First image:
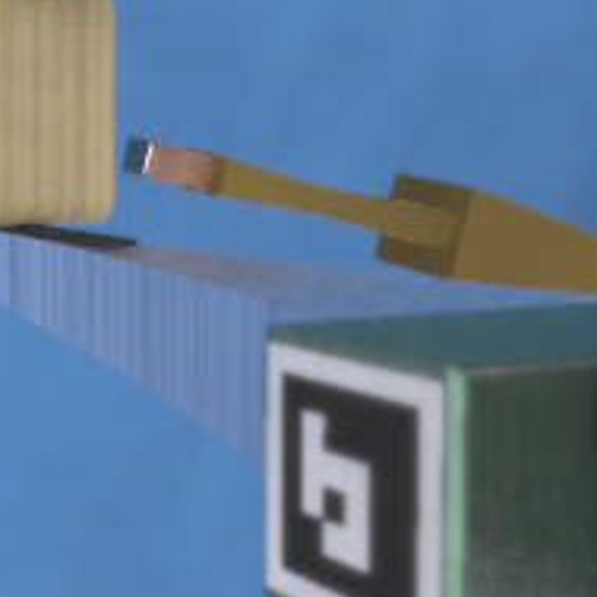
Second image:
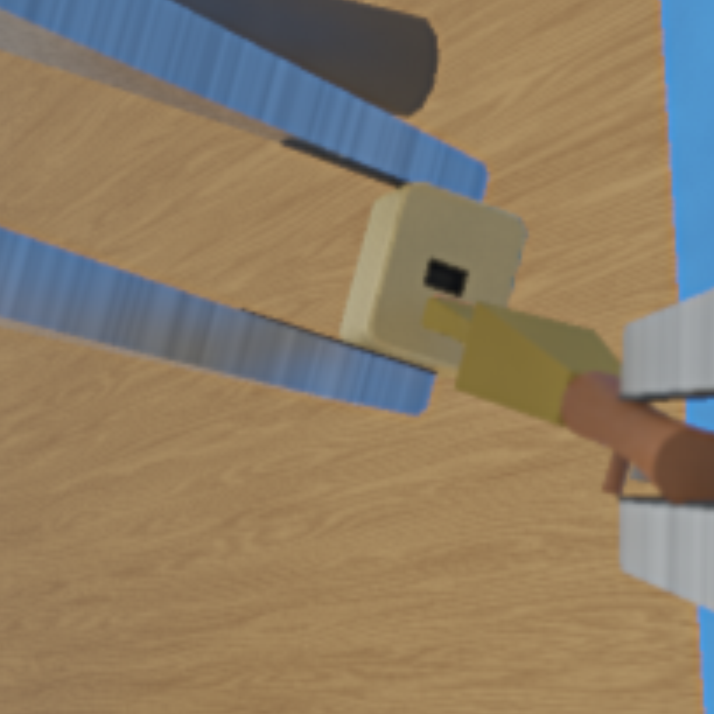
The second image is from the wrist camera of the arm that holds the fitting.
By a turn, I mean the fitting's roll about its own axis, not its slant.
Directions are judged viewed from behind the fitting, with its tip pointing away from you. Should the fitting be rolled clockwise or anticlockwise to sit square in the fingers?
Anticlockwise
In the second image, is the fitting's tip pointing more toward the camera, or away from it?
Away
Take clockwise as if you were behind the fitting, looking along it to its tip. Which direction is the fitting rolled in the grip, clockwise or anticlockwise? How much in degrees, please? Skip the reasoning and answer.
Clockwise, 11 deg
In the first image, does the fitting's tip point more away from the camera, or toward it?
Toward
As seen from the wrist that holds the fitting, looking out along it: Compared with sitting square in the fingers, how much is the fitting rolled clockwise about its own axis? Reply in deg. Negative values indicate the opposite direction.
11
